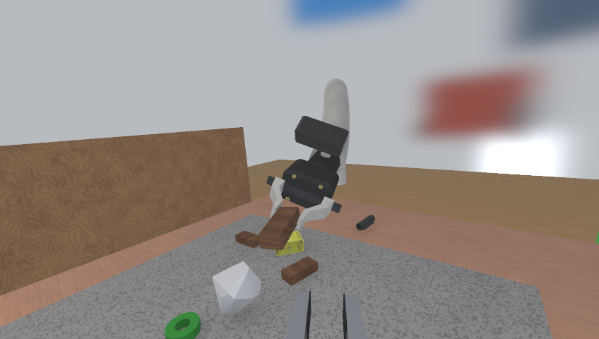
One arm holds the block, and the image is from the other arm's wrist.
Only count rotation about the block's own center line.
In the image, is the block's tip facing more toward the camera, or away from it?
Toward
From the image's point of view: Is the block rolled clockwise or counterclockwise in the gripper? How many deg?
Counterclockwise, 26°
